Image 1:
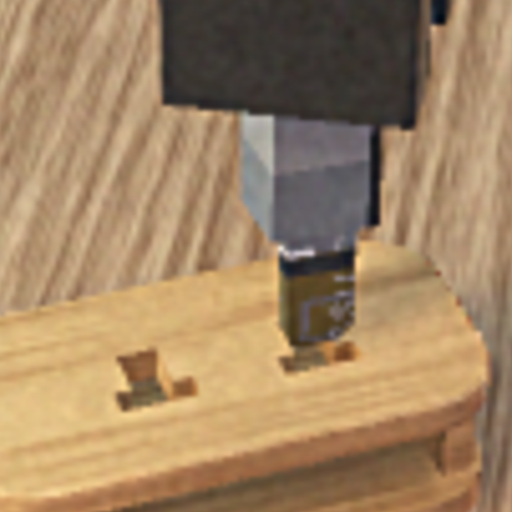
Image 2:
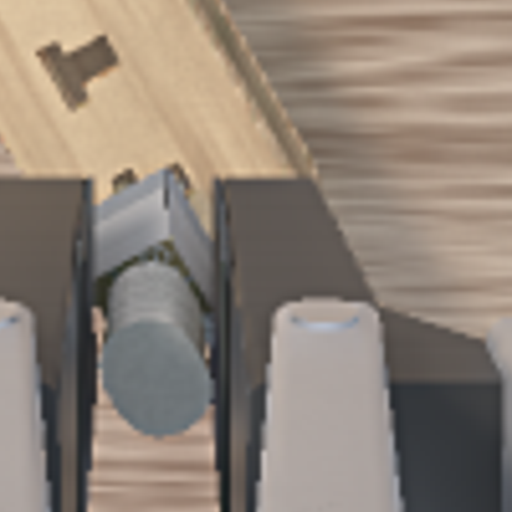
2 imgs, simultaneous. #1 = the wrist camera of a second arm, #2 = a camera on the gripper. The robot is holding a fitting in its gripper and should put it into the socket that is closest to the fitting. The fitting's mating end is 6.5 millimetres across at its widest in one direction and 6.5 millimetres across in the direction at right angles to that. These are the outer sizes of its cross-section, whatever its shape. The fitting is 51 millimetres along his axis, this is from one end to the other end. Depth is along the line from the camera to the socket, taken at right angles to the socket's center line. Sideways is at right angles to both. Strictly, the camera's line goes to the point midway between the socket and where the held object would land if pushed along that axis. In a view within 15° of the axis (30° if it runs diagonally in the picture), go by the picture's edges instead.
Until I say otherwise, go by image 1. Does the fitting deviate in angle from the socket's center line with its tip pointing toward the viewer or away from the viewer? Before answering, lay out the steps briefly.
Tip at [306, 332]
20 mm back along its center line: [310, 139]
If it were straight, that would be at [310, 156]
The difference has a component of 18.6 px away from the viewer
At about 6.84 px/mm, that's 18.6 / 6.84 = 2.7 mm
Its back end leans asin(2.7 / 20) = 8° that way, so its tip points toward the viewer
Answer: toward
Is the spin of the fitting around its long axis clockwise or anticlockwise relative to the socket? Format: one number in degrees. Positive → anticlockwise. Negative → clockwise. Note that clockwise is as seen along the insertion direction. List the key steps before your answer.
Across its tip, its midline runs from [285, 336] to [327, 329]
Matched to the socket, that would run from [285, 336] to [327, 329]
So it's rolled about 0°
Answer: 0
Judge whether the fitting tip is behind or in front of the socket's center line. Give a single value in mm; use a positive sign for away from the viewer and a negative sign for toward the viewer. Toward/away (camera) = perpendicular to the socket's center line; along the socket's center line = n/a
0.0
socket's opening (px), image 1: [310, 341]
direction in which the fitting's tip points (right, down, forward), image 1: [-0.03, 0.81, 0.58]
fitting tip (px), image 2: [155, 193]
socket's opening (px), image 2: [157, 193]
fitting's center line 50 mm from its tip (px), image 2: [155, 374]
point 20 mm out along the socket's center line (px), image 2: [129, 257]
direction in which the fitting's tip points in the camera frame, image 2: [0.00, -0.15, 0.99]
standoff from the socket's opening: 1.1 mm
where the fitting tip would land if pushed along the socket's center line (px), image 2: [156, 189]
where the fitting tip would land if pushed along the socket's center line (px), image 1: [306, 341]
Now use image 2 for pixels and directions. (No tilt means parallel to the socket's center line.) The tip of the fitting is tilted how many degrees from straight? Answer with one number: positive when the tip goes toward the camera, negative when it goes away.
-4°
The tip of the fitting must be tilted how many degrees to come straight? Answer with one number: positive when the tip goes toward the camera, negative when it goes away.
+4°
